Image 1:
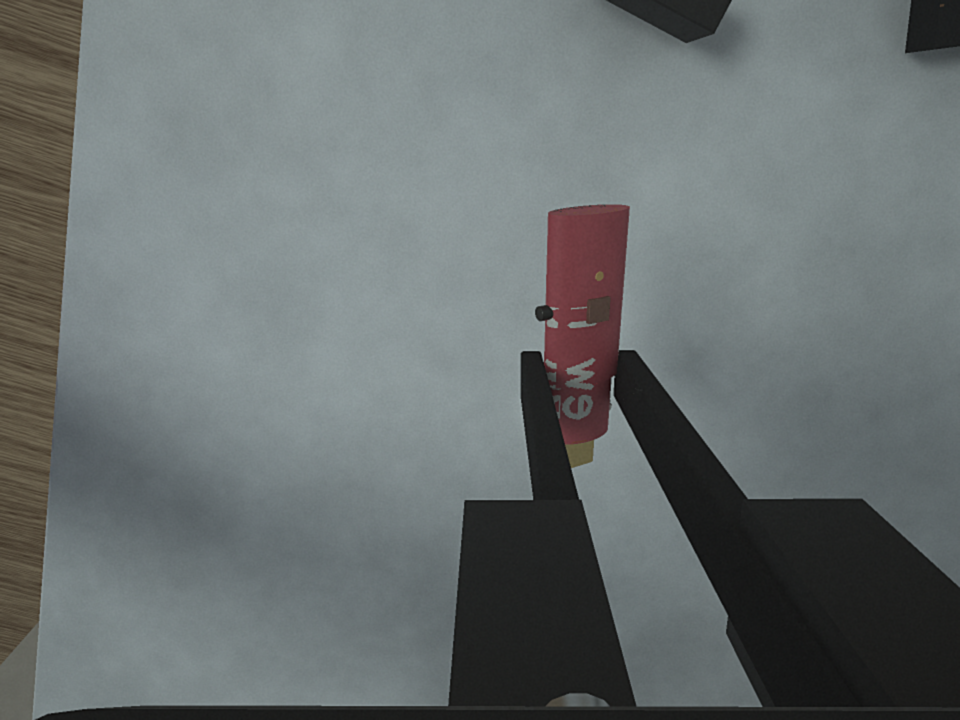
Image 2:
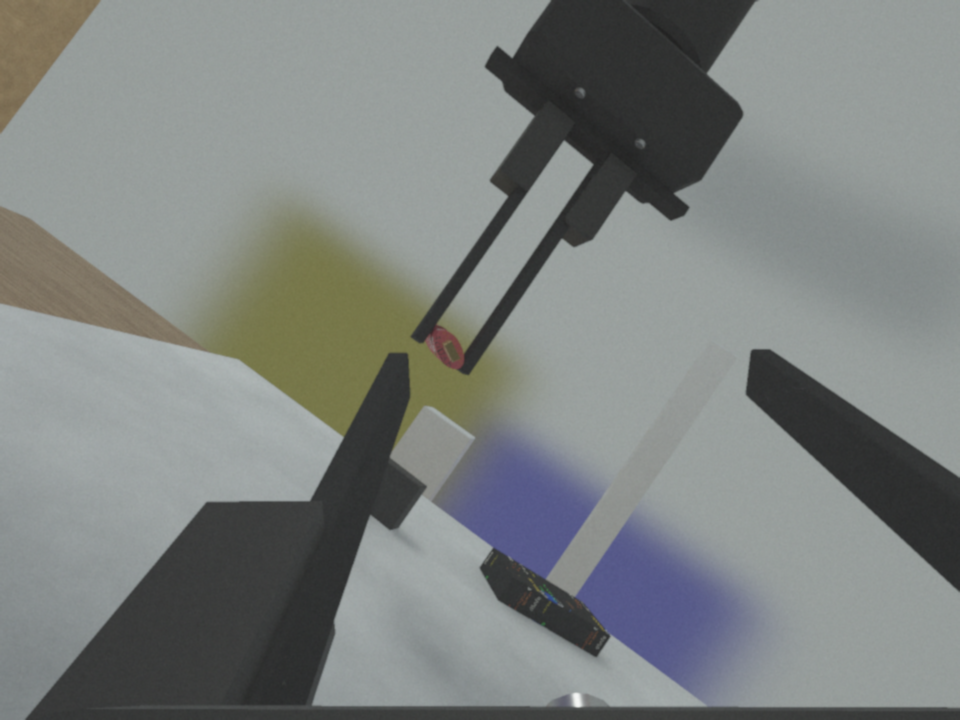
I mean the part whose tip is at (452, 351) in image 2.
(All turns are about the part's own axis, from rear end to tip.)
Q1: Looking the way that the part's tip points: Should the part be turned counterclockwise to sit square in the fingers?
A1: No
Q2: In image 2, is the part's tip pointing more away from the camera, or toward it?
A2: Toward
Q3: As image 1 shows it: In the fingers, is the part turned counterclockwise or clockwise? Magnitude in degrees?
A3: Counterclockwise, 27°
